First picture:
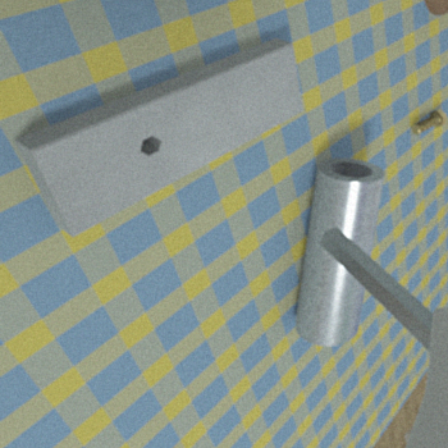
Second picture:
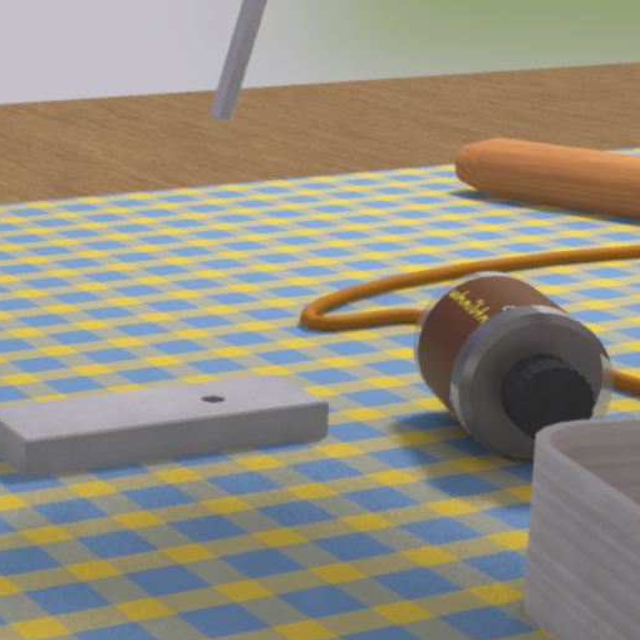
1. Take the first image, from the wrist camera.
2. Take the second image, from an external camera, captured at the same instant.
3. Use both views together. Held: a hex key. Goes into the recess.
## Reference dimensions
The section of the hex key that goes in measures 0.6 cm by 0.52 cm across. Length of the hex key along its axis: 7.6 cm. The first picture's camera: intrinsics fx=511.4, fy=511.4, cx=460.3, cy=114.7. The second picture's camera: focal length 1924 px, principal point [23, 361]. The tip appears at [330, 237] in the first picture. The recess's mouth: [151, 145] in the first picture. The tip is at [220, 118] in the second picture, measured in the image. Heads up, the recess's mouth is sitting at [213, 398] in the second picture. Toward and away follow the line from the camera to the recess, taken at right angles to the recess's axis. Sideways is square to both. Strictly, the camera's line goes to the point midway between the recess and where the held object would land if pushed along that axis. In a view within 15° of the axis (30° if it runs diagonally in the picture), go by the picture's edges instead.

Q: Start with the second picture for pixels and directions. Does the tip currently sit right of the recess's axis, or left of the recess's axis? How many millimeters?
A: 0.0 mm
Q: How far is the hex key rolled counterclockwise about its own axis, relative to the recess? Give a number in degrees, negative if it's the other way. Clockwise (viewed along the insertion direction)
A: -7
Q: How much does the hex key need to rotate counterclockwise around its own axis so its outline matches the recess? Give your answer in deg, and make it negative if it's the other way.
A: 7
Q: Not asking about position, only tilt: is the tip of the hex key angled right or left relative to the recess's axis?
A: left
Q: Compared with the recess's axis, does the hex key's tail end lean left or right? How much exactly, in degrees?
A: 15 deg right
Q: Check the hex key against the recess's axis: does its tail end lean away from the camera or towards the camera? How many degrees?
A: 5 deg away
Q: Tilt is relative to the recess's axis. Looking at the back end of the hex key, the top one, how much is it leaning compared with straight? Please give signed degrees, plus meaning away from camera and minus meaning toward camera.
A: +5°
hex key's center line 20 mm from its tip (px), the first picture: [380, 285]
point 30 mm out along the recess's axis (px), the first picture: [217, 179]
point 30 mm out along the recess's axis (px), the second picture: [216, 282]
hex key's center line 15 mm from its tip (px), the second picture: [237, 58]
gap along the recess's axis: 70.7 mm
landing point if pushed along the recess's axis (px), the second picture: [212, 398]
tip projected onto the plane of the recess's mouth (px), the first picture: [151, 146]
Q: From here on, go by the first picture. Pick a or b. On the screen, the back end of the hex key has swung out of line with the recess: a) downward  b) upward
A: a
